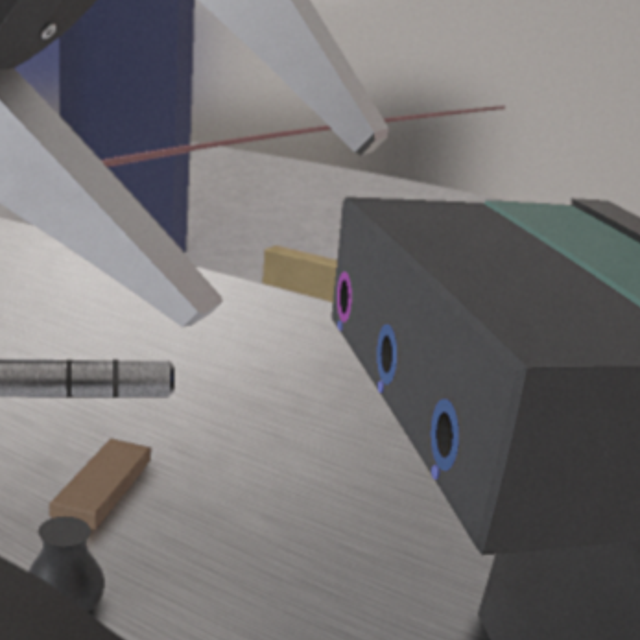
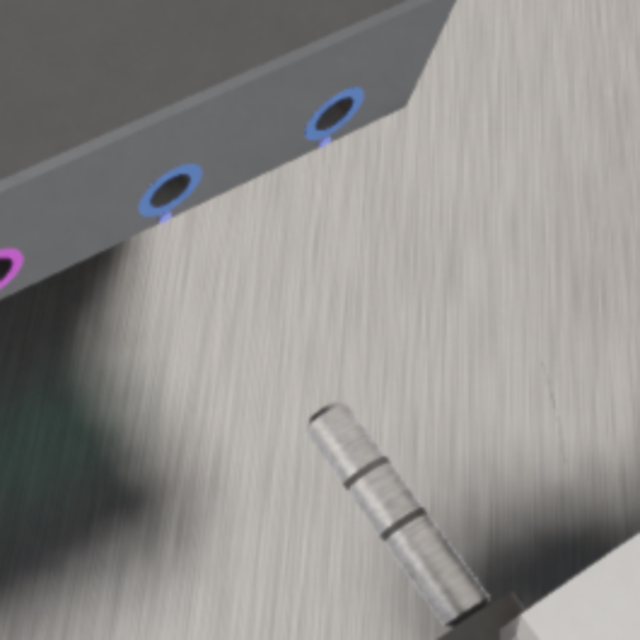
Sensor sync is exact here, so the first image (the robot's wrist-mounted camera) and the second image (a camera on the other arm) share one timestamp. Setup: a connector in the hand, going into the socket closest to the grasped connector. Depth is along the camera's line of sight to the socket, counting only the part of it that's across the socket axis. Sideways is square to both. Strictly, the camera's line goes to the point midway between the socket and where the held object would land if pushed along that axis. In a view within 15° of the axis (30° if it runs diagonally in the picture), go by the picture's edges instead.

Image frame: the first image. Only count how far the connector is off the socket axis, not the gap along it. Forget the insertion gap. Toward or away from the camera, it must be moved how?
Toward the camera
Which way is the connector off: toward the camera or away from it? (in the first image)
Away from the camera, 1.5 mm.
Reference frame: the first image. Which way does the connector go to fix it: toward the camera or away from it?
Toward the camera, 1.5 mm.
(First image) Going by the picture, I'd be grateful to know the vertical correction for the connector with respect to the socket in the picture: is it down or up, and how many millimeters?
Up, 3.9 mm
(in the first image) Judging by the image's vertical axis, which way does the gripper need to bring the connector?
Up
